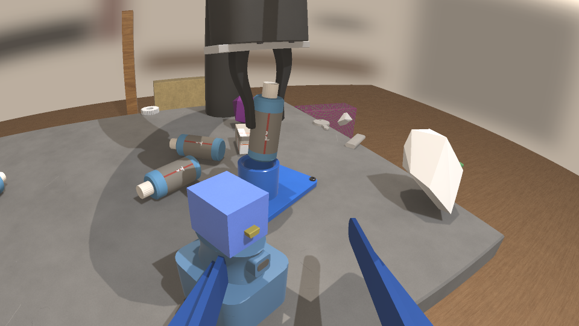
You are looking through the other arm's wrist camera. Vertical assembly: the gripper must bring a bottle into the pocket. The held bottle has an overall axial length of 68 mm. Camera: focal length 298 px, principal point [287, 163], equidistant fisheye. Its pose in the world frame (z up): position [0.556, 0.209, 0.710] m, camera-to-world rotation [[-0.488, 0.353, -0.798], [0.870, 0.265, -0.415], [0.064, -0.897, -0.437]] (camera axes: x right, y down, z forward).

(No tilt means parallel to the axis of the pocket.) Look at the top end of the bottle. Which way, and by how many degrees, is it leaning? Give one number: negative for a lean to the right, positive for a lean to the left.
-4.5°

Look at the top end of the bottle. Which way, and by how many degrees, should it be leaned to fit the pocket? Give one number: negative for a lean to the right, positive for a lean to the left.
+4.5°

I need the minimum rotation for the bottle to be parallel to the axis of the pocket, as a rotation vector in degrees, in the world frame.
[2, 4, 0]

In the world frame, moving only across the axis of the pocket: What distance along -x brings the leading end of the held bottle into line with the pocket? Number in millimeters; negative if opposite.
-6.7

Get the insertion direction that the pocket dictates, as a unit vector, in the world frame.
[0.00, 0.00, -1.00]

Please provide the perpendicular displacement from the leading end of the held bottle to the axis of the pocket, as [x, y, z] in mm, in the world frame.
[6.7, 0.8, 0.0]

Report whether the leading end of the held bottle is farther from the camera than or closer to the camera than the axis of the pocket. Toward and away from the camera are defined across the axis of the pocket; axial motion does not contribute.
farther

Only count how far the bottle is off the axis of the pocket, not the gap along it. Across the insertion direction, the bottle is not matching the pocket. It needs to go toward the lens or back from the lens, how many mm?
Toward the lens, 6.0 mm.

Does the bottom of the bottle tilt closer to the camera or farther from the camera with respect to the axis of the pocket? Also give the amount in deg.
closer, 2.4°

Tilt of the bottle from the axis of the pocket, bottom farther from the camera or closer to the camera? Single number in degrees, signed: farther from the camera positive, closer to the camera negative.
-2.4
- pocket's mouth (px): [258, 161]
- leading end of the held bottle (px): [262, 157]
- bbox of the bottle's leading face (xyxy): [249, 152, 274, 162]
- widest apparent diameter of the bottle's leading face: 24 px
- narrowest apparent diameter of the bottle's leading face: 9 px
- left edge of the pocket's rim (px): [243, 161]
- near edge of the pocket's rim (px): [258, 168]
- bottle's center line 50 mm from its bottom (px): [268, 103]
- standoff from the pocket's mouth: 1.9 mm
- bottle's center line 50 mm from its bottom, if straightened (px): [263, 103]
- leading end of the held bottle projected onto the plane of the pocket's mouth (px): [261, 159]
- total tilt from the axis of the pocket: 5.1°
